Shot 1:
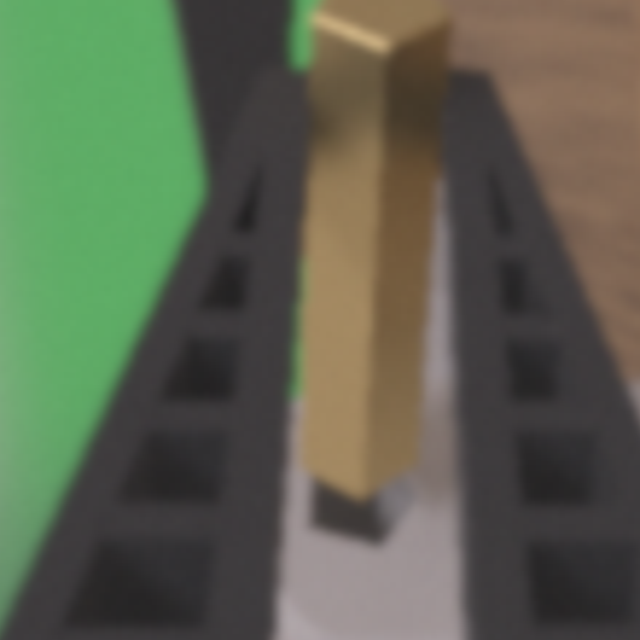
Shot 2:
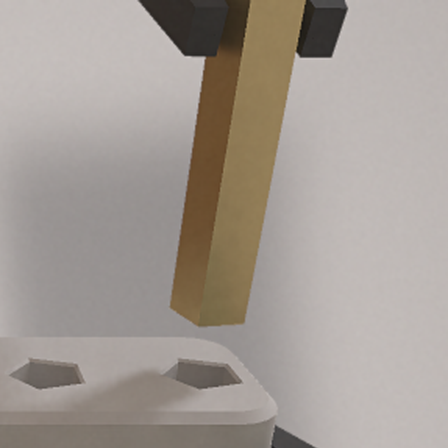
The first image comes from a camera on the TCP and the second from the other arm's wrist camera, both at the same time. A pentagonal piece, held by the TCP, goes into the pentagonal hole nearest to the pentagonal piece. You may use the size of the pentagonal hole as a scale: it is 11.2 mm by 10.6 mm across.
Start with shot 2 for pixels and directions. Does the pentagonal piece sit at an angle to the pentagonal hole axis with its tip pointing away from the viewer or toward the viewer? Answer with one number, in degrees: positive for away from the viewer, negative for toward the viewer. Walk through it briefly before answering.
Tip at (209, 312)
30 mm back along its center line: (244, 104)
If it were straight, that would be at (241, 99)
The difference has a component of 3.3 px toward the viewer
At about 0.95 px/mm, that's 3.3 / 0.95 = 3.5 mm
Its tail end leans asin(3.5 / 30) = 7° that way, so its tip points away from the viewer
=> 7

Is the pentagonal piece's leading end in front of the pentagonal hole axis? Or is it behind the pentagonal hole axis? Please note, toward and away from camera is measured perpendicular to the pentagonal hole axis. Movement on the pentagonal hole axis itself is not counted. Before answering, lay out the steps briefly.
Shot 2: tip at (209, 312), pentagonal hole at (200, 373)
Shot 1: tip at (358, 453), pentagonal hole at (361, 494)
Let g be the gap along the axis, d the offset away from shot 2's camera, and s the offset to the right in shot 2
s ≈ -0.1 mm
In shot 2 it looks 8.9 mm out along the axis: 0.93 g + 0.37 d = 8.9
In shot 1 it looks 3.8 mm out along the axis: 0.55 g - 0.79 d + 0.27 s = 3.8
Solving: g = 9.0 mm, d = 1.4 mm
=> Behind

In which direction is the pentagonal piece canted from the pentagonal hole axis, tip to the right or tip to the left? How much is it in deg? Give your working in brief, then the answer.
Tip at (209, 312)
30 mm back along its center line: (244, 104)
If it were straight, that would be at (241, 99)
The difference has a component of 3.9 px to the right
At about 7.96 px/mm, that's 3.9 / 7.96 = 0.5 mm
Its tail end leans asin(0.5 / 30) = 1° that way, so its tip points to the left
=> 1° left

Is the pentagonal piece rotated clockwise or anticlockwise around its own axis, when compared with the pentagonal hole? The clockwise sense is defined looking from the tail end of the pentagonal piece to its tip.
Clockwise
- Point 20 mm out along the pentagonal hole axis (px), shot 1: (364, 369)
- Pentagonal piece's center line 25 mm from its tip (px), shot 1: (368, 257)
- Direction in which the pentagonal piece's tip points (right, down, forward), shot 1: [-0.07, 0.77, 0.63]
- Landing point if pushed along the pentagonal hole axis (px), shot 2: (201, 369)
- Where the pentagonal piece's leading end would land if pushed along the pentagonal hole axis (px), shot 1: (357, 507)
